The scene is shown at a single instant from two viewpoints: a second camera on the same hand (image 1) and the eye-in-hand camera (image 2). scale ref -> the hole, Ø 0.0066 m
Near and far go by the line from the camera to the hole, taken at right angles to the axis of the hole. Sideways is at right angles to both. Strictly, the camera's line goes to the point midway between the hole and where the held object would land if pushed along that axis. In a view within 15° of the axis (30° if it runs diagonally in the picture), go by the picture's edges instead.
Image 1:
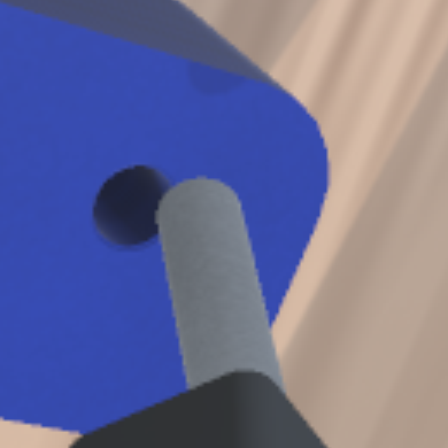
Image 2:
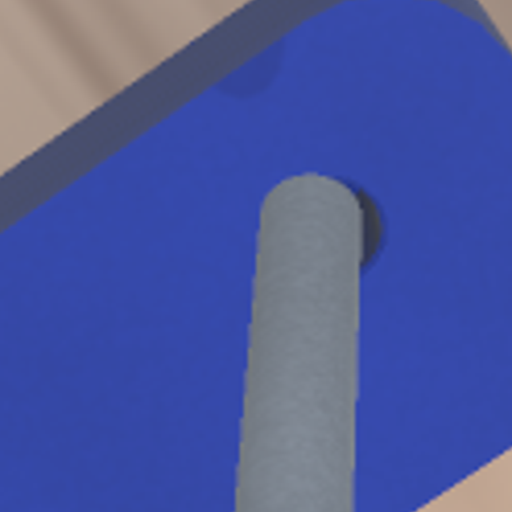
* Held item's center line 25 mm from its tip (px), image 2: (296, 461)
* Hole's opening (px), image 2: (330, 231)
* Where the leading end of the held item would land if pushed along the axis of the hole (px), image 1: (155, 171)
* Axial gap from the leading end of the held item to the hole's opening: 8.1 mm
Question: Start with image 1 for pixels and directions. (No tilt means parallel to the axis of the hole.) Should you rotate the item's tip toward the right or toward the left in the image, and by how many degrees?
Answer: Toward the left, 17°
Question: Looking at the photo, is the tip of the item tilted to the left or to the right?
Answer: To the right.
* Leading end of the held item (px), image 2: (311, 218)
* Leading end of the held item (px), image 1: (199, 214)
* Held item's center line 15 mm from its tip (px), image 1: (224, 332)
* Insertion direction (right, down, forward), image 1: [-0.45, -0.48, 0.75]
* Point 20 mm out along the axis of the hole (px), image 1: (246, 325)
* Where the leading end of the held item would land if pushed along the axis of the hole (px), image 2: (306, 188)
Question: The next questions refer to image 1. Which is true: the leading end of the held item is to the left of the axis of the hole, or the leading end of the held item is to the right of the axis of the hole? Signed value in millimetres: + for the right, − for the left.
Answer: 3.0
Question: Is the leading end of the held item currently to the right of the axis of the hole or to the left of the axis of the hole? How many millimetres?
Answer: Right, 3.0 mm
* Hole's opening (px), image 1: (135, 208)
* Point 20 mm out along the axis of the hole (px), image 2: (344, 315)
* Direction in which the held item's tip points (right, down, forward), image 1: [-0.17, -0.61, 0.78]
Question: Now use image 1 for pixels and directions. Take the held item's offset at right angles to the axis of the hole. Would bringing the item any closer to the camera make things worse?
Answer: Yes
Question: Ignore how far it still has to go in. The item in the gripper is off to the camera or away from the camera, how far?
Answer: To the camera, 1.1 mm.
